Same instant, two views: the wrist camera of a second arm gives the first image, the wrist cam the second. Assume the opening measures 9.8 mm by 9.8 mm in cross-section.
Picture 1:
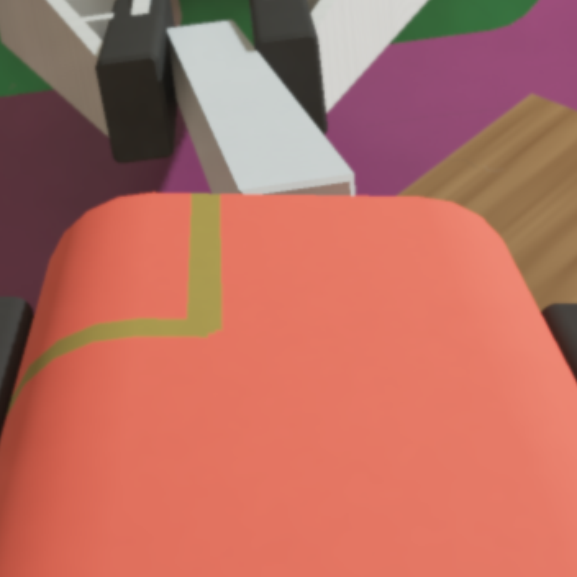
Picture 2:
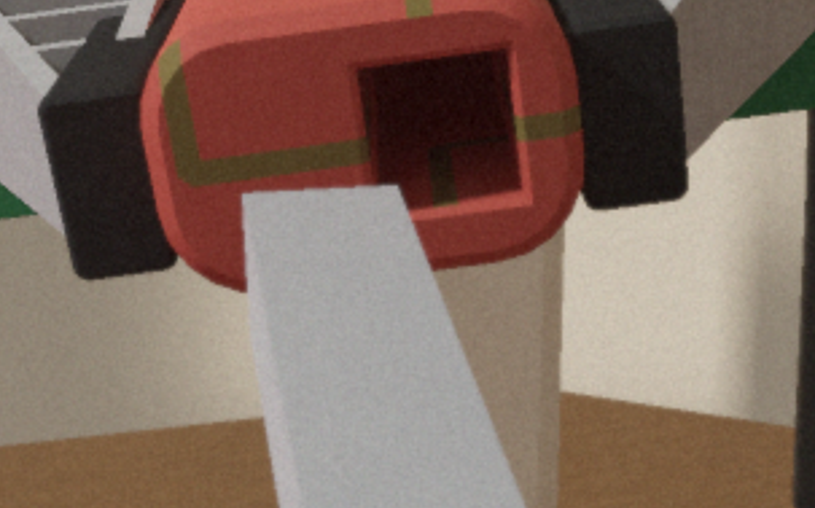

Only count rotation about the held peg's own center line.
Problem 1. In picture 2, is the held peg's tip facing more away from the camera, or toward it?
away

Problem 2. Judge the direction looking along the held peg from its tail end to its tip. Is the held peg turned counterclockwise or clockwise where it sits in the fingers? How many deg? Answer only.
counterclockwise, 2°

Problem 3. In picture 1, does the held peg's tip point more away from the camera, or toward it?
toward
